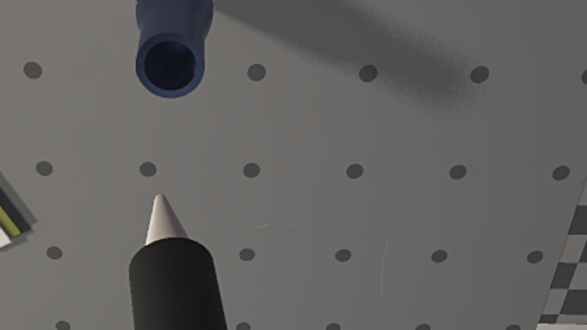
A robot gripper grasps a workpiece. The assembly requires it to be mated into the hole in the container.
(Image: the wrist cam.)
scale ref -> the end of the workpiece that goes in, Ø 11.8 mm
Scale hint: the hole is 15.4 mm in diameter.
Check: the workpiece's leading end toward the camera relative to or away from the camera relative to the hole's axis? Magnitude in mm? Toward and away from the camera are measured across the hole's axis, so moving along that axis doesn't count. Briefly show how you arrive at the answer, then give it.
Tip at [160, 198], hole at [170, 66]
Gap along the axis ≈ 78.0 mm
Pushed straight in, it lands at [171, 57]
Its miss has a component of 9.0 px toward the camera
Scale that way ≈ 3.27 px/mm
Offset = 9.0 / 3.27 = 2.8 mm
Answer: toward, 2.8 mm
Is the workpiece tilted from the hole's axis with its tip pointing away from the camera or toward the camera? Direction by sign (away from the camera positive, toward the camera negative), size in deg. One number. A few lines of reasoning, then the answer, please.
If it were straight, the workpiece would be seen about 32° from end-on
It's seen about 39° from end-on
Its rear end leans 39 - 32 = 7° away from the camera, so its tip points toward the camera
Answer: -7
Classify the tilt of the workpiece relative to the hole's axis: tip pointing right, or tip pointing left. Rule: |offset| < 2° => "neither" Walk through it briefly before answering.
Tip at [160, 198]
30 mm back along its center line: [176, 298]
If it were straight, that would be at [154, 283]
The difference has a component of 23.2 px right
At about 5.34 px/mm, that's 23.2 / 5.34 = 4.3 mm
Its rear end leans asin(4.3 / 30) = 8° that way, so its tip points left
Answer: left
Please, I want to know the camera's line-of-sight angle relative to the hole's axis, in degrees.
23°
